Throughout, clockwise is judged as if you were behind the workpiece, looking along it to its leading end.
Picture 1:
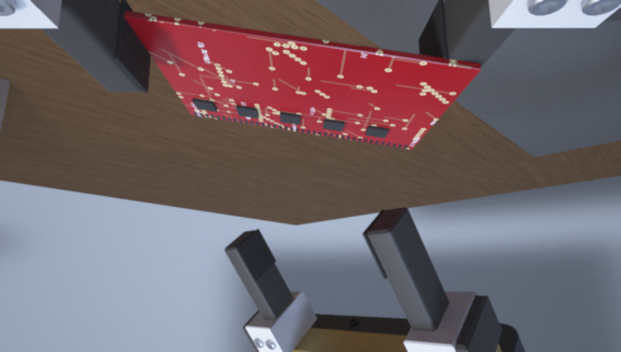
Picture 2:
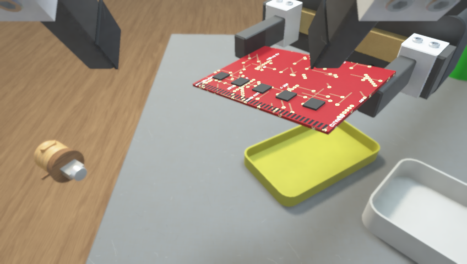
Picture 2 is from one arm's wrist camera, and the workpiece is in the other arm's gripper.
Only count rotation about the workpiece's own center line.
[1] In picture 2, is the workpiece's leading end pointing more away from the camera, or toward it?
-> Toward

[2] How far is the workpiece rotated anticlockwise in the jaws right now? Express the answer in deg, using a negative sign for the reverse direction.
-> -9.5

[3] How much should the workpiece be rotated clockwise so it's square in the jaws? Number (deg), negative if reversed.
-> -9.5
